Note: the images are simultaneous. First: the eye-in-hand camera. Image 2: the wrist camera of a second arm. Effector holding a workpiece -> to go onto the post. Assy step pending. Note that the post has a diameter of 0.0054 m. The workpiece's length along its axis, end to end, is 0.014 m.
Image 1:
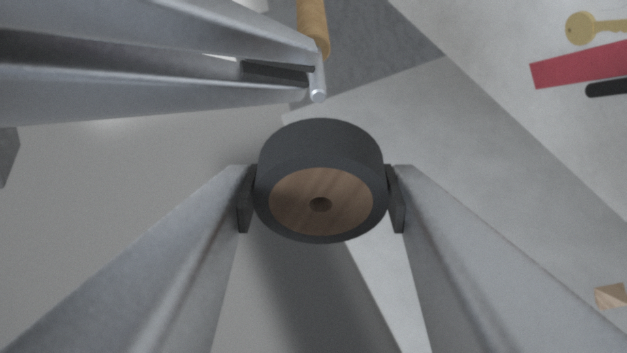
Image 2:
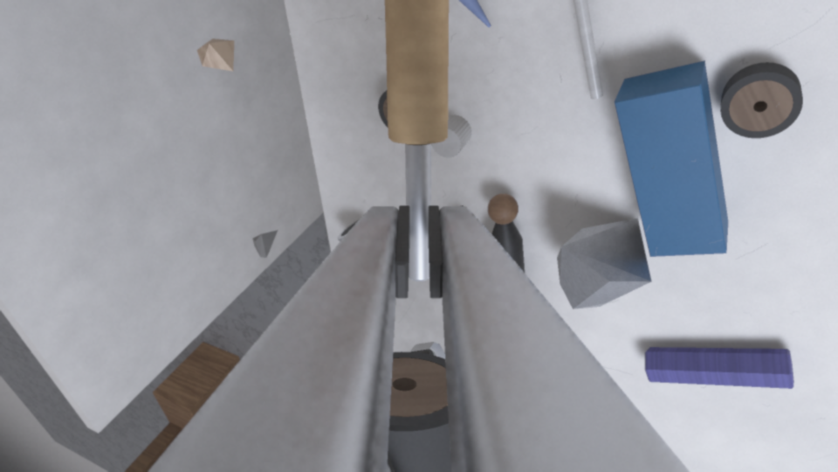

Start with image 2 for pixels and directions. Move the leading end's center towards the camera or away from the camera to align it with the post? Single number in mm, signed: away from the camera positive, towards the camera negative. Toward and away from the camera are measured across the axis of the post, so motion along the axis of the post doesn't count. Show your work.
Image 2: leading end at (404, 384), post at (419, 277)
Image 1: leading end at (320, 165), post at (318, 97)
Let g be the gap along the axis, d the offset away from image 2's camera, and s the offset to the right in image 2
s ≈ -3.8 mm
In image 2 it looks 25.4 mm out along the axis: 0.92 g - 0.39 d - 0.01 s = 25.4
In image 1 it looks -1.3 mm across the axis (right is positive): 0.91 d + 0.41 s = -1.3
Solving: g = 27.7 mm, d = 0.3 mm
Final answer: -0.3
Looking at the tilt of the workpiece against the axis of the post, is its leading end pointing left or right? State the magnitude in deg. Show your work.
Leading end at (404, 384)
10 mm back along its center line: (404, 420)
If it were straight, that would be at (405, 419)
The difference has a component of 1.1 px left
At about 4.07 px/mm, that's 1.1 / 4.07 = 0.3 mm
Its rear end leans asin(0.3 / 10) = 2° that way, so its leading end points right
Final answer: right, 2°
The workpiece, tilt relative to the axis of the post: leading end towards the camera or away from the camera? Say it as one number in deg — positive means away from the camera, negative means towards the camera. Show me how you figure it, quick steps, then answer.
Leading end at (404, 384)
10 mm back along its center line: (404, 420)
If it were straight, that would be at (405, 419)
The difference has a component of 1.3 px towards the camera
At about 2.61 px/mm, that's 1.3 / 2.61 = 0.5 mm
Its rear end leans asin(0.5 / 10) = 3° that way, so its leading end points away from the camera
Final answer: 3
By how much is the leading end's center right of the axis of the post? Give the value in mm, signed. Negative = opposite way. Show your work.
Leading end at (404, 384), post at (419, 277)
Gap along the axis ≈ 27.8 mm
Pushed straight on, it lands at (402, 277)
Its miss has a component of 17.0 px left
Scale that way ≈ 4.47 px/mm
Offset = 17.0 / 4.47 = 3.8 mm
Final answer: -3.8
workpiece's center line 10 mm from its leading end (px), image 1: (320, 192)
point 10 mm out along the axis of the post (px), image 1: (320, 116)
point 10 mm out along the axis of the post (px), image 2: (419, 318)
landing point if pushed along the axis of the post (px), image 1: (315, 106)
